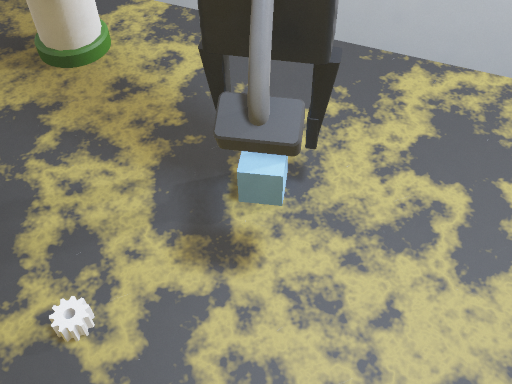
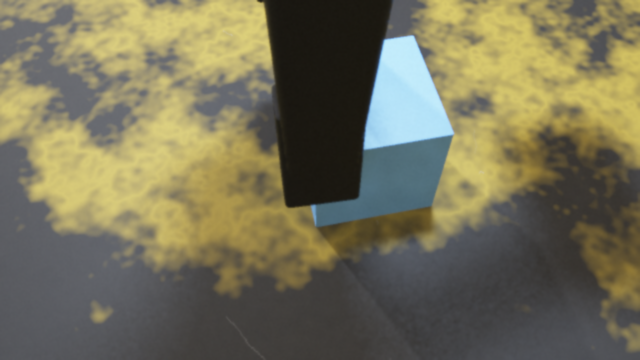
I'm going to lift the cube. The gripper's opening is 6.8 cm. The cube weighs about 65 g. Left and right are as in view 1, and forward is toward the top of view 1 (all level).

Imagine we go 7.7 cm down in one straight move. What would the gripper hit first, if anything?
The table
